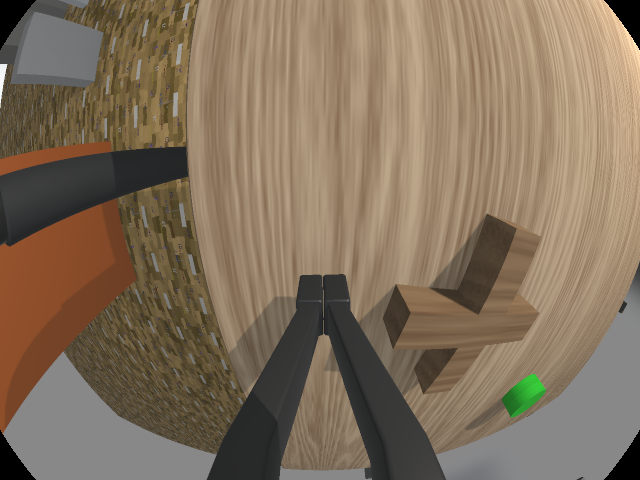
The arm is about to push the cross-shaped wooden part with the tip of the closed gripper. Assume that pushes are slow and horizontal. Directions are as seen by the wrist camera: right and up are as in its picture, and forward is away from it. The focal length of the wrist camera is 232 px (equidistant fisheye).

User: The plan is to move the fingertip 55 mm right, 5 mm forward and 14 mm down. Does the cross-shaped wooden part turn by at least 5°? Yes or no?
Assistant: No
